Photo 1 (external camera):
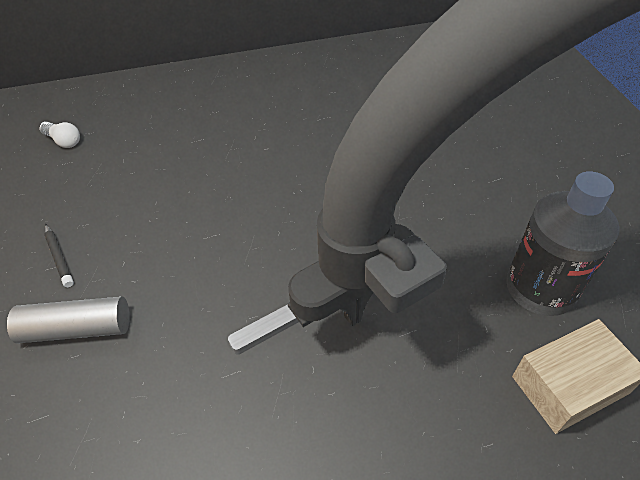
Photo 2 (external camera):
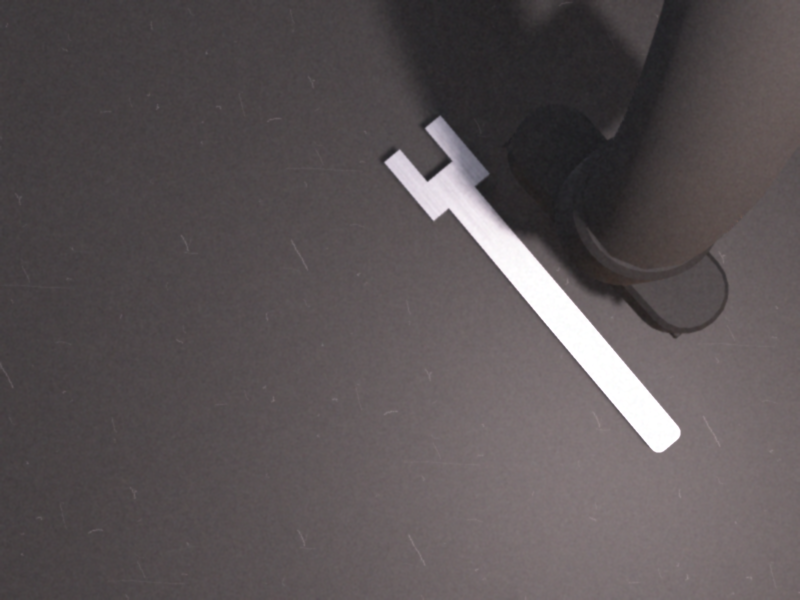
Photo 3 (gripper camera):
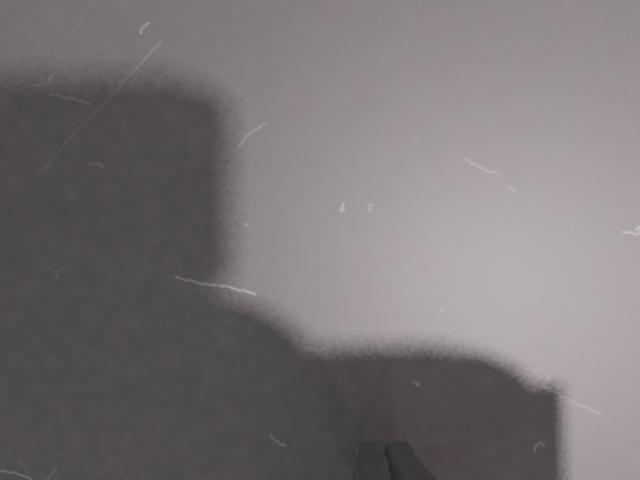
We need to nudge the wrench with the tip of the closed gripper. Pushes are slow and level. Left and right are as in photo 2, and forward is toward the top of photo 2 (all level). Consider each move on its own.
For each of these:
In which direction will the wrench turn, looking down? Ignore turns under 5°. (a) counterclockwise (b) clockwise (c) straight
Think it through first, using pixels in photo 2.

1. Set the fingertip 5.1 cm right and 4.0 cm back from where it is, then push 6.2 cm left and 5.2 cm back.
Center of mass: (527, 277)
Path: (683, 315) to (562, 417)
Looking along the push, its line passes 6.6 cm left of the center of mass.
Pushing on the left turns it clockwise.
Answer: b

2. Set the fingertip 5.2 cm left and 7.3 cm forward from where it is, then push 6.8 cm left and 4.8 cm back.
Center of mass: (527, 277)
Path: (481, 95) to (349, 188)
Looking along the push, its line passes 9.0 cm right of the center of mass.
Pushing on the right turns it counterclockwise.
Answer: a

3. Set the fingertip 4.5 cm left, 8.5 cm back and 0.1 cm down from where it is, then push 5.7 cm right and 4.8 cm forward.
Center of mass: (527, 277)
Path: (495, 403) to (606, 309)
Looking along the push, its line passes 3.9 cm right of the center of mass.
Pushing on the right turns it counterclockwise.
Answer: a

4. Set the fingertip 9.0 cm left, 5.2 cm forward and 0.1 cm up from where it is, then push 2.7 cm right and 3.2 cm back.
Center of mass: (527, 277)
Path: (407, 136) to (459, 197)
The line of the push goes through the center of mass.
That leaves almost no lever to turn it.
Answer: c

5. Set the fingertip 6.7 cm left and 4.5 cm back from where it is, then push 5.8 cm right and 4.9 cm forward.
Center of mass: (527, 277)
Path: (453, 325) to (566, 229)
Looking along the push, its line passes 0.6 cm left of the center of mass.
Pushing on the left turns it clockwise.
Answer: b

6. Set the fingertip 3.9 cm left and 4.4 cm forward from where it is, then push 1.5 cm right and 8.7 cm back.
Center of mass: (527, 277)
Path: (507, 150) to (537, 320)
Looking along the push, its line passes 0.1 cm left of the center of mass.
That leaves almost no lever to turn it.
Answer: c
